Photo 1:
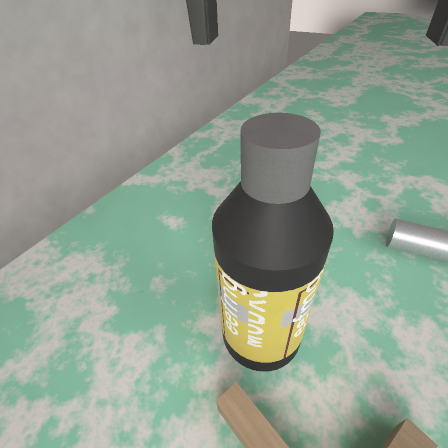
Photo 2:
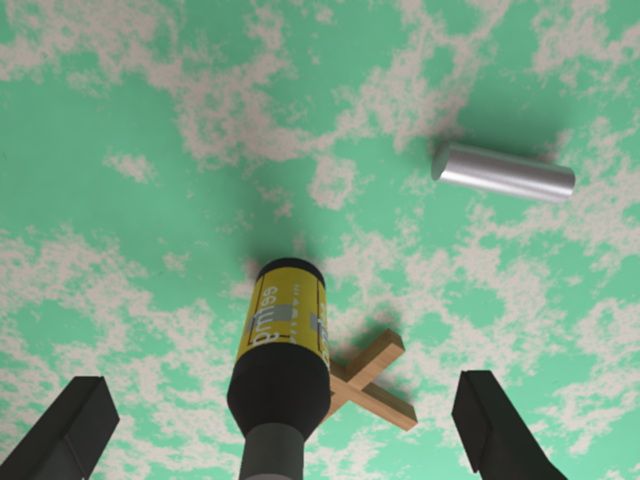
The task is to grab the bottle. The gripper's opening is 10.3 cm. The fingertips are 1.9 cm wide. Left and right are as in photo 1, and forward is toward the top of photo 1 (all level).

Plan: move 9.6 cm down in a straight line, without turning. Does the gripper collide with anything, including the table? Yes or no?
No
